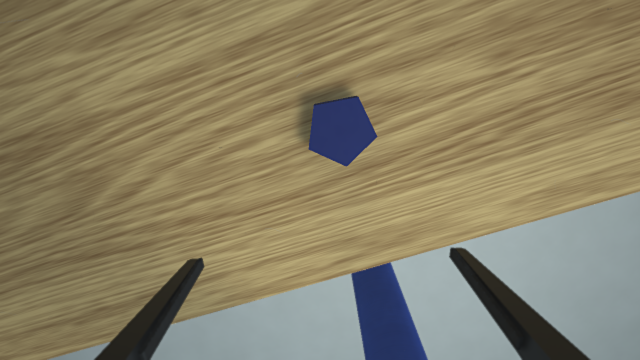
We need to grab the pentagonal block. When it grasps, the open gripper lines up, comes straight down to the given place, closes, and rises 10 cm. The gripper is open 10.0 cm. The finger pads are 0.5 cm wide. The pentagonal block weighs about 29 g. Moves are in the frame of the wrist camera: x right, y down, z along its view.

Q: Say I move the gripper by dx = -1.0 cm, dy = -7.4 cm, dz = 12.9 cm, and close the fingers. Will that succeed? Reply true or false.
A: false

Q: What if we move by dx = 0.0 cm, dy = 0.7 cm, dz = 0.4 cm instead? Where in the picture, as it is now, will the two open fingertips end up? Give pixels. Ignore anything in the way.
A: (207, 276) and (445, 266)

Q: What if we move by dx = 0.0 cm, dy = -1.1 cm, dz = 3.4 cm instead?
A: (230, 222) and (419, 214)

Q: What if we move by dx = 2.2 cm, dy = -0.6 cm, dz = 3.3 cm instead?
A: (271, 232) and (461, 224)
